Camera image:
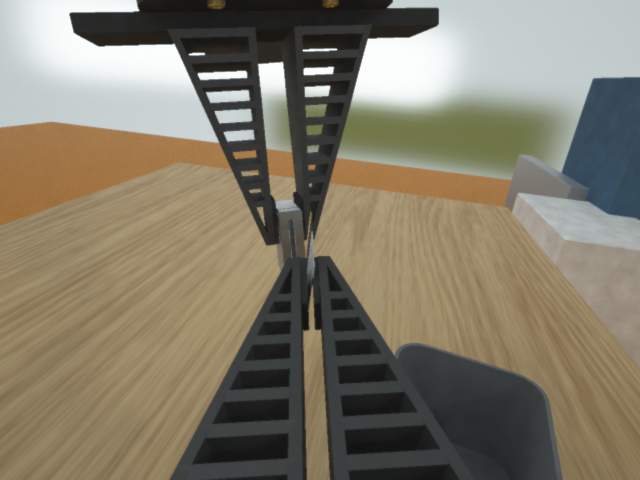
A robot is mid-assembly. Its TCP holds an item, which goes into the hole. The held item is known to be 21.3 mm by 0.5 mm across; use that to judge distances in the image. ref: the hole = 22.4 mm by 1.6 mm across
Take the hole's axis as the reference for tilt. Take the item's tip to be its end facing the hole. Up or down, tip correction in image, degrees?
Down 25°

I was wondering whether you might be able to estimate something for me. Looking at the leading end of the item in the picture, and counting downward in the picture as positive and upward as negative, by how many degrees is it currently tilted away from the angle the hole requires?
-25°

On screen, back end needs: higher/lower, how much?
Higher, 25°

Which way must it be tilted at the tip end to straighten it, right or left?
left

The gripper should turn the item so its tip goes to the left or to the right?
So the tip goes to the left.

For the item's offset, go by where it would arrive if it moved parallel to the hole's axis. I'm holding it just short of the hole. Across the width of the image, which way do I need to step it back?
To the left.

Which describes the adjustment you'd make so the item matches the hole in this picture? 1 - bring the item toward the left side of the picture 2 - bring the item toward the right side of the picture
1

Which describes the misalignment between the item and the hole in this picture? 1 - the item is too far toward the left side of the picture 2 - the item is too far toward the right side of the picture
2

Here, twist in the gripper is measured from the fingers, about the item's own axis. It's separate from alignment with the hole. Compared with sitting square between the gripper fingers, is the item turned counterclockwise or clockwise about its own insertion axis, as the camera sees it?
Clockwise

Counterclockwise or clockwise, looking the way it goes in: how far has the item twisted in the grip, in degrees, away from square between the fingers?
clockwise, 7 degrees

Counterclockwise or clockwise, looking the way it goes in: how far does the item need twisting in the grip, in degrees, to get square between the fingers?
counterclockwise, 7 degrees

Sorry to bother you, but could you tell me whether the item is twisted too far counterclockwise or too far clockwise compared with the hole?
Clockwise

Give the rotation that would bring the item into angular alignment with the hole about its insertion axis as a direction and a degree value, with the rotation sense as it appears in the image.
anticlockwise 7 deg

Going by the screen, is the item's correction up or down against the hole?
The correction is down on the screen.

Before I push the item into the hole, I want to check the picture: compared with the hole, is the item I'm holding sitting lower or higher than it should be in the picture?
higher

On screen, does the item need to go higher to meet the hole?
No
